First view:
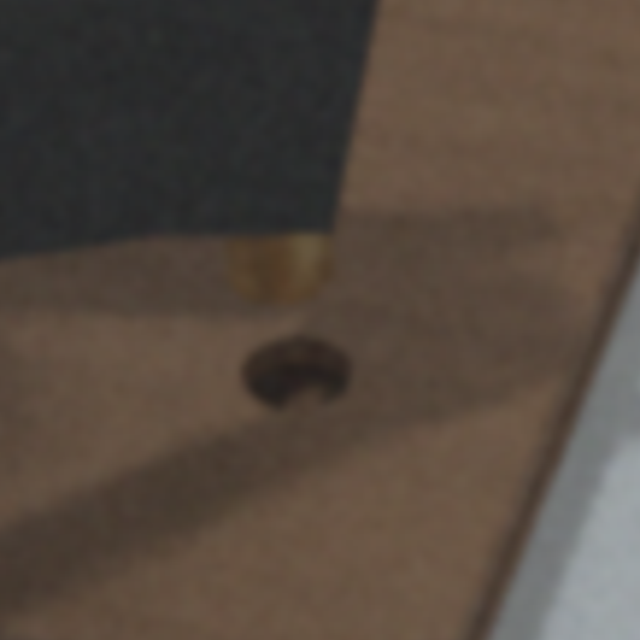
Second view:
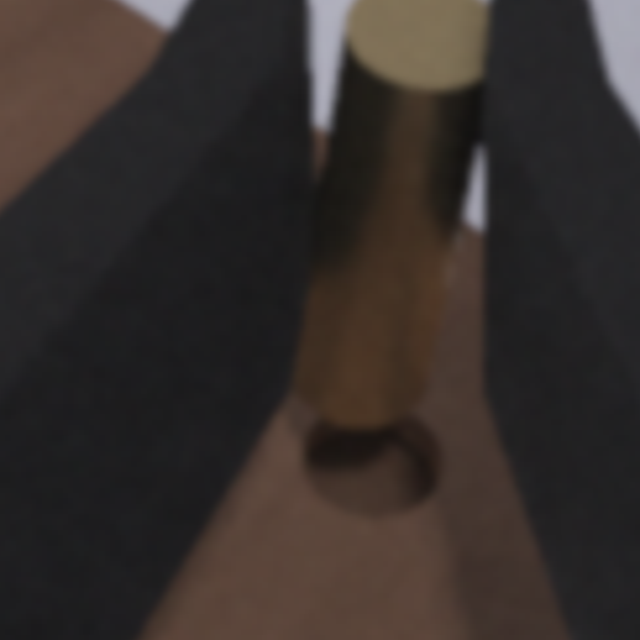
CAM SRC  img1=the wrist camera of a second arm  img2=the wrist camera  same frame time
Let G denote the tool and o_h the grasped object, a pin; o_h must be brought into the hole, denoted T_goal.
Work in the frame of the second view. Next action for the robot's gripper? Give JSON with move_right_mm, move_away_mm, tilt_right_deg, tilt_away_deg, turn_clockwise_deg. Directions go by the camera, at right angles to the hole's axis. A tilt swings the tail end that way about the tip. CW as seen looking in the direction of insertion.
{"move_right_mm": 2.0, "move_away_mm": 0.7, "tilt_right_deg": 0, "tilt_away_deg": 0, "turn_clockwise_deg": 0}
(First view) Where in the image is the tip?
[279, 269]
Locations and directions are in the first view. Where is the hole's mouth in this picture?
[296, 373]
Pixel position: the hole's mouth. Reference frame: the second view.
[372, 458]
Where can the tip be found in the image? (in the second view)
[359, 370]
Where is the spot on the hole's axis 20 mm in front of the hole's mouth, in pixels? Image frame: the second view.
[411, 270]
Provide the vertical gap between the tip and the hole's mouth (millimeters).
10.1 mm
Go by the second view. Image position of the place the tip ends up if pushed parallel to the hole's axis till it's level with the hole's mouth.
[342, 461]
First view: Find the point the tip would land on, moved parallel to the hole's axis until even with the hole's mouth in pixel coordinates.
[284, 359]
